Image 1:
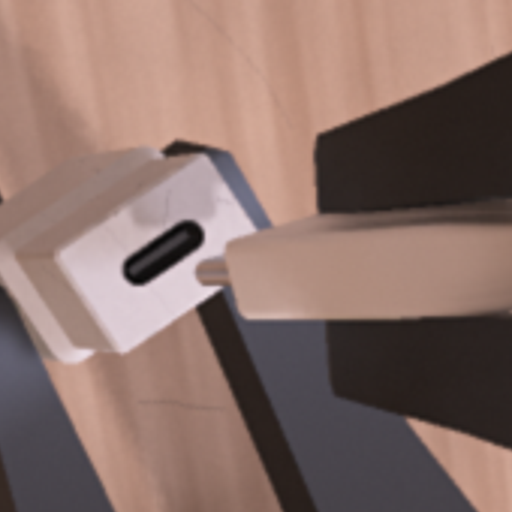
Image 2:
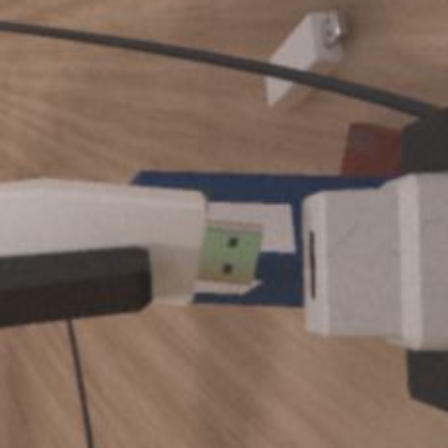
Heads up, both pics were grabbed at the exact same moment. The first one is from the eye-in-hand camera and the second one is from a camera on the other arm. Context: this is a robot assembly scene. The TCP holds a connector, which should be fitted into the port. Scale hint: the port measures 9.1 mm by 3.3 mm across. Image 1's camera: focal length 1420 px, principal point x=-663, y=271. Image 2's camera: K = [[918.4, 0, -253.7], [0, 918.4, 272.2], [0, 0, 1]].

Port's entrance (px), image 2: x=312, y=264
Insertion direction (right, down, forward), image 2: [0.93, -0.02, -0.37]
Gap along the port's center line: 7 mm

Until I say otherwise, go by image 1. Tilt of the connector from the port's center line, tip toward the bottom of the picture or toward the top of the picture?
Down

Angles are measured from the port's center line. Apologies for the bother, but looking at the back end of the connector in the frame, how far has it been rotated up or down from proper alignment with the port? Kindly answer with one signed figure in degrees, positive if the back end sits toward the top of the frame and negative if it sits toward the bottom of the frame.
+1.8°

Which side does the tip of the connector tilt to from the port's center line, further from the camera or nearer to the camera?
Nearer

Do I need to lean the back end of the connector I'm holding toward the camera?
Yes.
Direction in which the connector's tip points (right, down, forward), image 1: [-0.17, 0.04, 0.98]
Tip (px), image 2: x=257, y=255
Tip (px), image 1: x=231, y=265
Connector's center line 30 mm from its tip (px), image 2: x=16, y=230
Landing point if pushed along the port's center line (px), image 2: x=316, y=254

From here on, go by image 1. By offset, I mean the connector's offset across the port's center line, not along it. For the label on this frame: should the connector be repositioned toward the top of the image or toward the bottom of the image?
Top

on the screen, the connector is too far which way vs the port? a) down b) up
a

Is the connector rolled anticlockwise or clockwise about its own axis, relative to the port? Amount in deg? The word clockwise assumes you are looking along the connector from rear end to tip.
Clockwise, 19.1°

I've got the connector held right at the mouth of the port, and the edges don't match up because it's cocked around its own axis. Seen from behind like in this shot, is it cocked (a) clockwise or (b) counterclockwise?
a
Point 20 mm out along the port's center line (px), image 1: x=308, y=249
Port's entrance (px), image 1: x=163, y=253

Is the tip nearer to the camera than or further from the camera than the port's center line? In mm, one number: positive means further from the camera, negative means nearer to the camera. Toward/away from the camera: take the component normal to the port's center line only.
2

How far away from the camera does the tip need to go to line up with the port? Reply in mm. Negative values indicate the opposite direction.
-2
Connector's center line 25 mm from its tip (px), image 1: x=495, y=251

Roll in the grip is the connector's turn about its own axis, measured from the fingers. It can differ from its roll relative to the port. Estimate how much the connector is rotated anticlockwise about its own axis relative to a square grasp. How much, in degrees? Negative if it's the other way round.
12.2
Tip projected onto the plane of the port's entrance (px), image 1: x=187, y=265
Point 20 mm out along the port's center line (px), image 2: x=143, y=268
